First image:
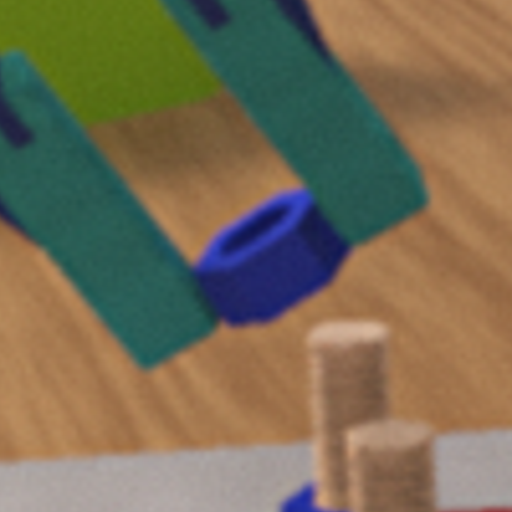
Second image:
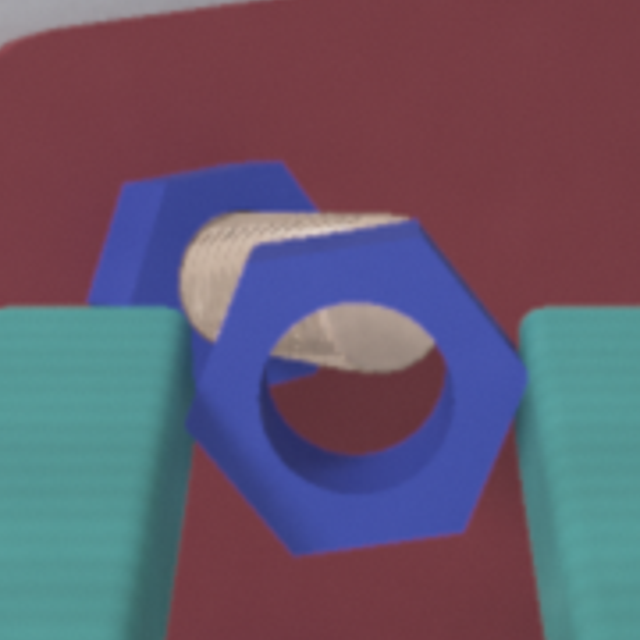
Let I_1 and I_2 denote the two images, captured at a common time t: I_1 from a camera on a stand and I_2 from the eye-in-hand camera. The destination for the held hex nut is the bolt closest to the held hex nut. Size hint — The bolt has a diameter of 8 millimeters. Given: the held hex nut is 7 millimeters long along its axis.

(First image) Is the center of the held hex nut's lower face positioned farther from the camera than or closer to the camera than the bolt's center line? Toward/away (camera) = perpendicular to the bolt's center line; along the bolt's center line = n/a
Closer
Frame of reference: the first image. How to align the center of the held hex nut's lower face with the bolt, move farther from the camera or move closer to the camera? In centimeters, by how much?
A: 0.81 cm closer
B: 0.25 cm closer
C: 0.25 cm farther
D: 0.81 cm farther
C
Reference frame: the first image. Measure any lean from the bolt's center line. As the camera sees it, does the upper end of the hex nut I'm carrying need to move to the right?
Yes
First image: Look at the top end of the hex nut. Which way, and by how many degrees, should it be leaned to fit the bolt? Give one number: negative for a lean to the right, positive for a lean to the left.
-30.0°
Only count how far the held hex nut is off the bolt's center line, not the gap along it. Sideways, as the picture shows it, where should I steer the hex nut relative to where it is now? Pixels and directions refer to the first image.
Further right
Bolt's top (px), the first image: (348, 331)
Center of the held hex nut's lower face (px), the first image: (293, 287)
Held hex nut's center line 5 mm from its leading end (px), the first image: (265, 244)
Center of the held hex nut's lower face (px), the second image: (356, 368)
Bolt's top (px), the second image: (388, 295)
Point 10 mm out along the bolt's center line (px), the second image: (503, 306)
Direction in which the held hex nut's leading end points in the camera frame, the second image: [0.00, -0.26, 0.97]
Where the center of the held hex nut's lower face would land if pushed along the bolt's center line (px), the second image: (303, 358)
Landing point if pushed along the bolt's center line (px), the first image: (295, 340)
